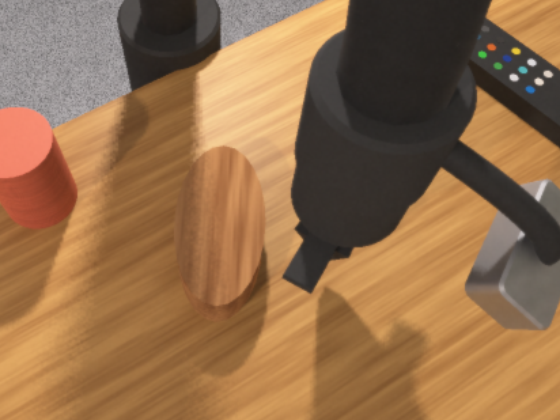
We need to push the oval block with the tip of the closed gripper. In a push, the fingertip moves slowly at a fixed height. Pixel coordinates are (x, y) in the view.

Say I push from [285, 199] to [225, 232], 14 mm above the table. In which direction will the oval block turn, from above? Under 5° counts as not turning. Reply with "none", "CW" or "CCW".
none
